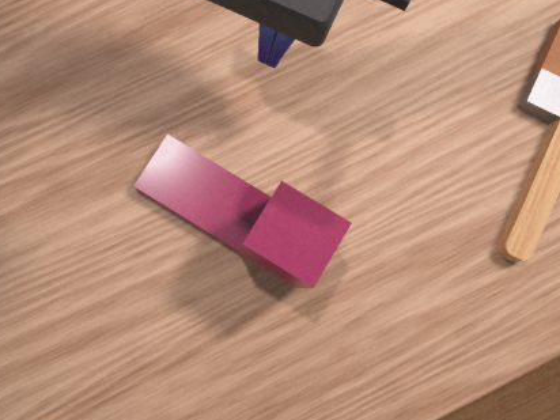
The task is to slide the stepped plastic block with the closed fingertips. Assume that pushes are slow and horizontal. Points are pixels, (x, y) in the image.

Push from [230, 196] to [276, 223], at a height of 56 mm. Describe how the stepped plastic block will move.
It slides along with almost no turn.
